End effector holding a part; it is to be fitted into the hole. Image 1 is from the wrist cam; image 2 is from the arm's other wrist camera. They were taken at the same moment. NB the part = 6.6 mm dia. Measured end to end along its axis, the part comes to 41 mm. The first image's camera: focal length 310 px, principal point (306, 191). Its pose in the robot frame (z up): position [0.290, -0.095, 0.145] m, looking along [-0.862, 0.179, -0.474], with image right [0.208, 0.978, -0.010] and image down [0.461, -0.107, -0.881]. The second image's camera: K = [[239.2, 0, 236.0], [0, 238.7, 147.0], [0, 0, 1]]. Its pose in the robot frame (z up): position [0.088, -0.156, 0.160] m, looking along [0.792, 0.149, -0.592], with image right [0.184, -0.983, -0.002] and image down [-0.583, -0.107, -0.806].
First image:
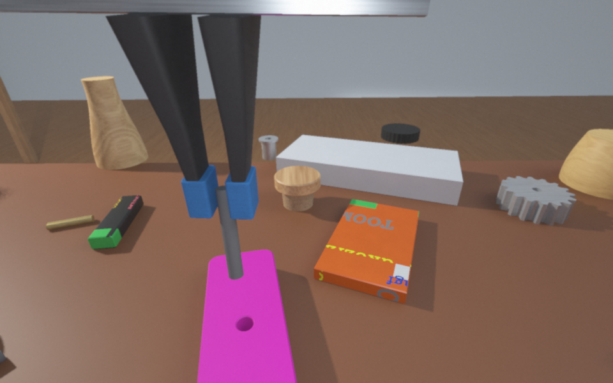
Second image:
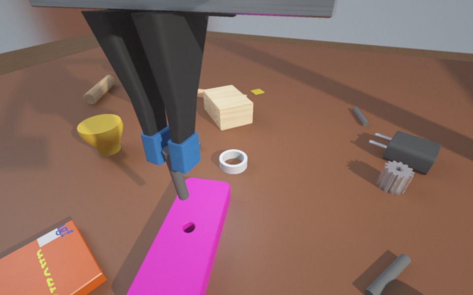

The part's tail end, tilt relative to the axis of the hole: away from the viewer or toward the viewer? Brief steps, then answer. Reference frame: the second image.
If it were straight, the part would be seen about 44° from end-on
It's seen about 36° from end-on
Its tail end leans 44 - 36 = 8° toward the viewer, so its tip points away from the viewer
Answer: Toward

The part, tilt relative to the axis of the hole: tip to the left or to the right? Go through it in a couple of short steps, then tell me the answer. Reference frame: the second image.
Tip at (183, 195)
20 mm back along its center line: (177, 176)
If it were straight, that would be at (179, 172)
The difference has a component of 2.5 px to the left
At about 1.82 px/mm, that's 2.5 / 1.82 = 1.4 mm
Its tail end leans asin(1.4 / 20) = 4° that way, so its tip points to the right
Answer: Right
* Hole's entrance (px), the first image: (245, 323)
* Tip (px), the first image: (236, 275)
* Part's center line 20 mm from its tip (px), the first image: (230, 235)
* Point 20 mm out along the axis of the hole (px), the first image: (240, 293)
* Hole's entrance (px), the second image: (188, 227)
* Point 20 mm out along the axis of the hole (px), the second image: (185, 208)
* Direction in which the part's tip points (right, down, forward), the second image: [0.03, 0.70, 0.71]
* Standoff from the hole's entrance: 31.9 mm
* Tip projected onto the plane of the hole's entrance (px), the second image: (189, 227)
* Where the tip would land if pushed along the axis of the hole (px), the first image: (243, 323)
